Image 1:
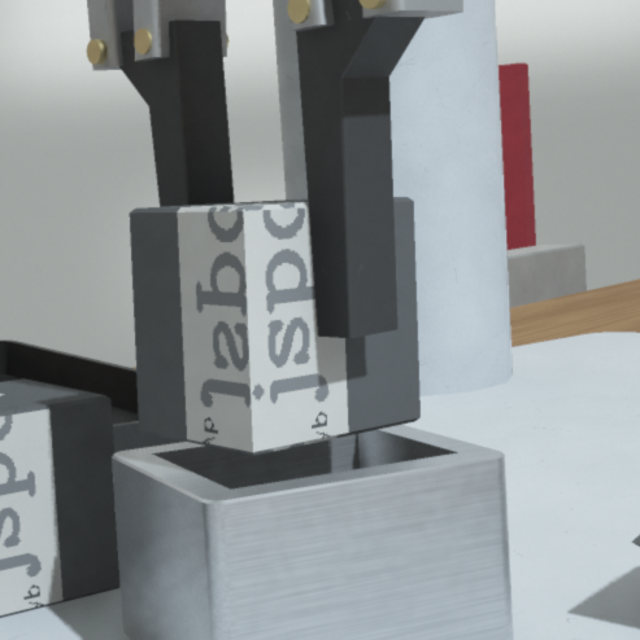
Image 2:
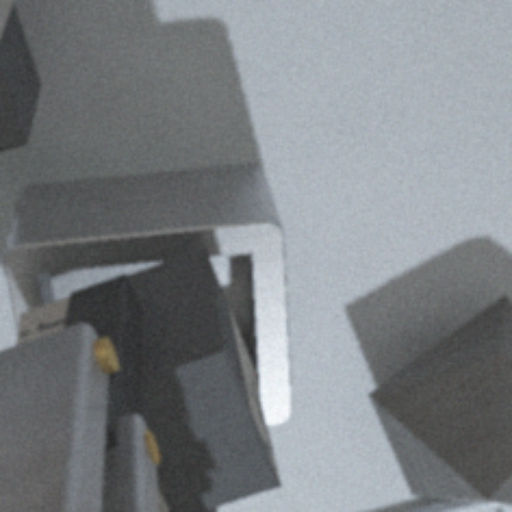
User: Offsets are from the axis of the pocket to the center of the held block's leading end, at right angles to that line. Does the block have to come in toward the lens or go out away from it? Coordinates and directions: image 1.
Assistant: in
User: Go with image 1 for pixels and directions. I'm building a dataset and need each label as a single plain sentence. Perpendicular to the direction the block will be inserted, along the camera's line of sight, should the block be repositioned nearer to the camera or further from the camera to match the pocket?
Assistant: It should be repositioned nearer to the camera.
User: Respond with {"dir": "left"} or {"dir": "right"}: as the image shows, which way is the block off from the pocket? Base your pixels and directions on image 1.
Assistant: {"dir": "left"}
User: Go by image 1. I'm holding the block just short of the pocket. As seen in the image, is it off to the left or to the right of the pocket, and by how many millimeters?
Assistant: To the left, 3 mm
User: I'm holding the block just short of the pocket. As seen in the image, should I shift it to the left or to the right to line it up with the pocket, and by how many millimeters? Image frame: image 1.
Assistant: To the right, 3 mm
